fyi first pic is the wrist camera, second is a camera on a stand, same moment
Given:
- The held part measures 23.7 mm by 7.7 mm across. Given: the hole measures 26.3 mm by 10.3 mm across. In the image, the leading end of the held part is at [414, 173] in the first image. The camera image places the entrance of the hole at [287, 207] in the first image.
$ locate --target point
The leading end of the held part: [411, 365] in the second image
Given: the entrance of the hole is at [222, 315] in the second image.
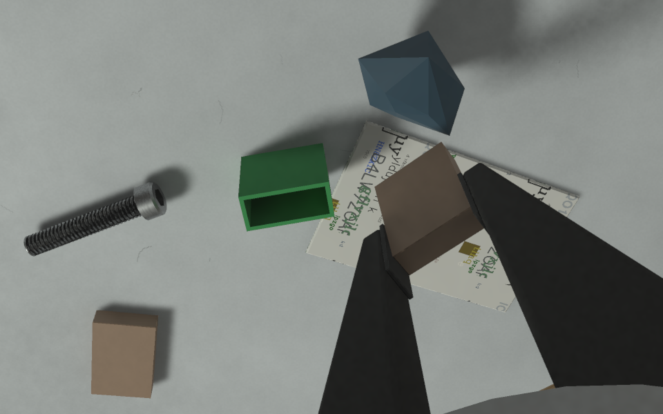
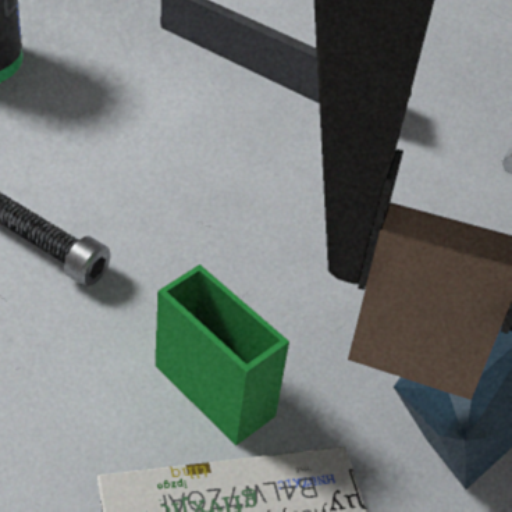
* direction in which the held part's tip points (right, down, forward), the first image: [-0.07, -0.50, 0.86]
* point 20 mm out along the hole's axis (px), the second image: [228, 255]
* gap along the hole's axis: 13.8 mm
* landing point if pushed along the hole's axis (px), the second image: [398, 405]
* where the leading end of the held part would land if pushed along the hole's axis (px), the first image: [406, 152]
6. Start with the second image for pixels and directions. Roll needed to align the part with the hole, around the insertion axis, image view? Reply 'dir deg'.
cw 28
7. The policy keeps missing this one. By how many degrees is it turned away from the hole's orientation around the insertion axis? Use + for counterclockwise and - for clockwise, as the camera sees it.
28°
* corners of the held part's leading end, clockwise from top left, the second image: [356, 332], [477, 370], [470, 400], [347, 360]
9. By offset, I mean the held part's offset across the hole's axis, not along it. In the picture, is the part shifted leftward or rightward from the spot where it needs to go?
It's shifted rightward.
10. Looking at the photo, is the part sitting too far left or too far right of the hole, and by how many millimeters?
Too far right, 39.9 mm
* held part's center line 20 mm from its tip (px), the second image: [433, 300]
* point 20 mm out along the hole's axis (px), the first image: [288, 240]
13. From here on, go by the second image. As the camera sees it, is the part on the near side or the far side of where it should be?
the near side
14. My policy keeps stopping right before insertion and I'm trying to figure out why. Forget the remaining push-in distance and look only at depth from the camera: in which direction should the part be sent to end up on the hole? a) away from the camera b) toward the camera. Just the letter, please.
a
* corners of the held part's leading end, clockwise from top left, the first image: [374, 186], [441, 141], [455, 159], [388, 203]
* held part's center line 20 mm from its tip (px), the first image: [427, 207]
